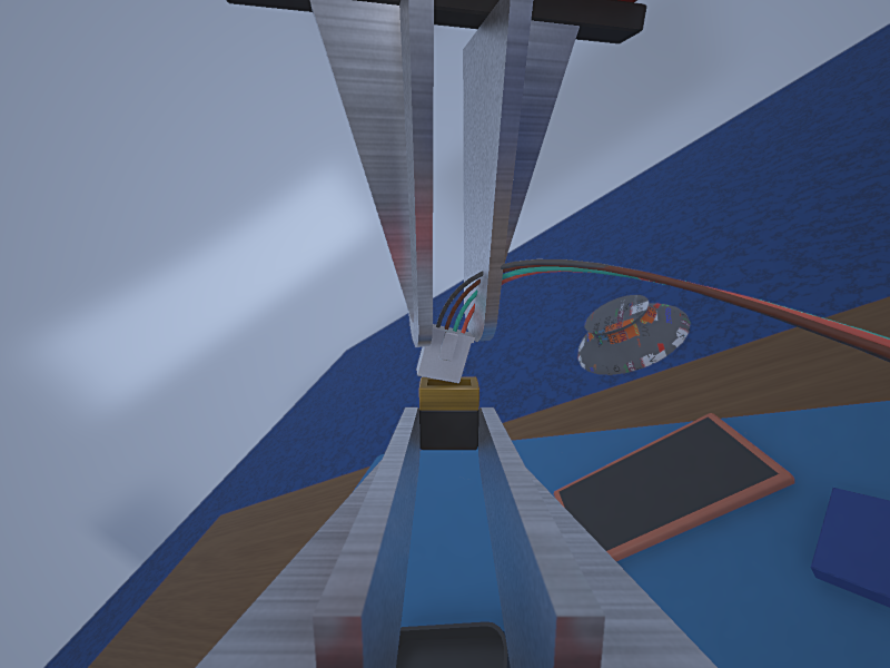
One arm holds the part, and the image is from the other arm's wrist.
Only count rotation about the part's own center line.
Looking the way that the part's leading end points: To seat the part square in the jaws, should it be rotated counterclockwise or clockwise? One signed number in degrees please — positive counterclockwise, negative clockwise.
5
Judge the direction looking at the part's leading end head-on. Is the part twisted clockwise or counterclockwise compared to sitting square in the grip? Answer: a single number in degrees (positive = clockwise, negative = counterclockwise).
-5
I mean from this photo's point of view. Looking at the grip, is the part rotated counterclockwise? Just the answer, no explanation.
no
